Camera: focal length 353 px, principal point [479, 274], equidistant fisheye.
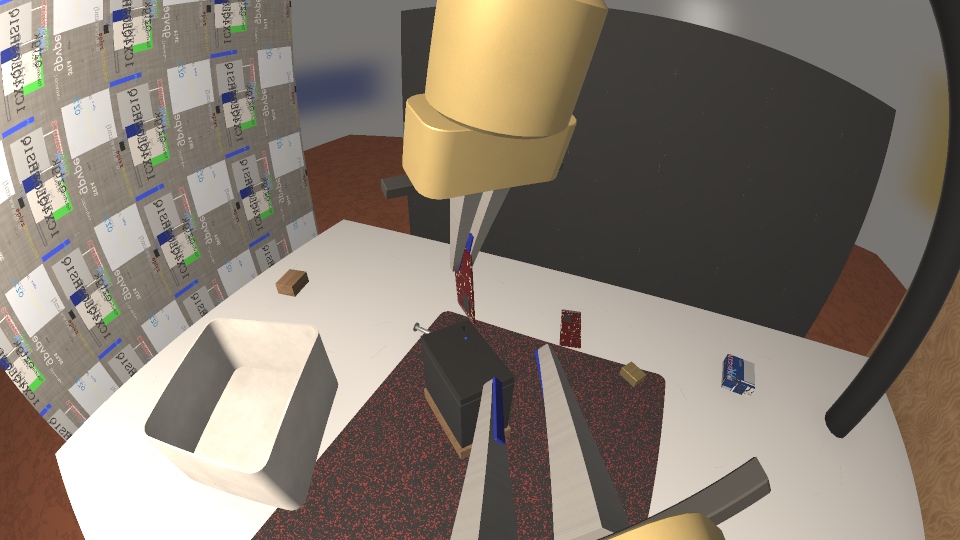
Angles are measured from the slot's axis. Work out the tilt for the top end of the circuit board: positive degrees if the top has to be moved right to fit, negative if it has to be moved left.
+3°
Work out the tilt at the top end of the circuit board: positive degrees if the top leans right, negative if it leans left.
-3°
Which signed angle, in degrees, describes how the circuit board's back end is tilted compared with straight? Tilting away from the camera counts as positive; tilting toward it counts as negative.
-9°
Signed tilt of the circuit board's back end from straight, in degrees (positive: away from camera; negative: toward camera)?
-9°
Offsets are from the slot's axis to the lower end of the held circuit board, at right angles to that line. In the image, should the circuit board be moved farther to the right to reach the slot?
Yes
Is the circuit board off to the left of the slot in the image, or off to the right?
It's off to the left.
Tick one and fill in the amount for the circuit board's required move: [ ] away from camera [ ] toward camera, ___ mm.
Away from camera, 1.9 mm
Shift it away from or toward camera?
Away
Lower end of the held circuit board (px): [466, 313]
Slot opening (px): [470, 336]
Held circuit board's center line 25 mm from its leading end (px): [464, 290]
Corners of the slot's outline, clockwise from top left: [461, 327], [465, 325], [481, 346], [477, 348]
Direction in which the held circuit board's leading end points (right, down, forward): [0.02, 0.73, 0.69]
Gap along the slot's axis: 26.3 mm
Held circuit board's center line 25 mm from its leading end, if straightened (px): [466, 286]
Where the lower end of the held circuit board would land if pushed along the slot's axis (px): [466, 338]
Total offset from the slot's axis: 4.0 mm
